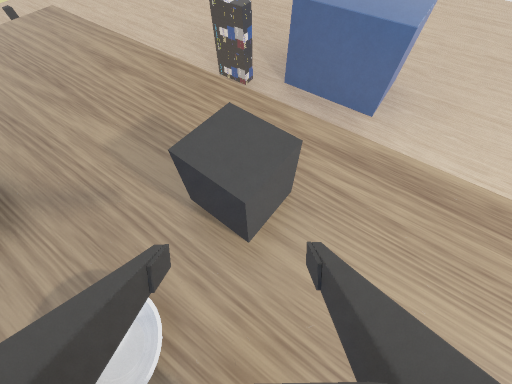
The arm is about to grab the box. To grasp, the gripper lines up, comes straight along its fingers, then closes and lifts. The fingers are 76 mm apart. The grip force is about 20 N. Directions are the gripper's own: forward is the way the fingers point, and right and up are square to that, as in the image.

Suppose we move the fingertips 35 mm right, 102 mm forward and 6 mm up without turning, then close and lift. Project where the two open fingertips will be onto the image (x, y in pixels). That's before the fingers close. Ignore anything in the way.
[241, 198] and [319, 196]

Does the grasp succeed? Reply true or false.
false
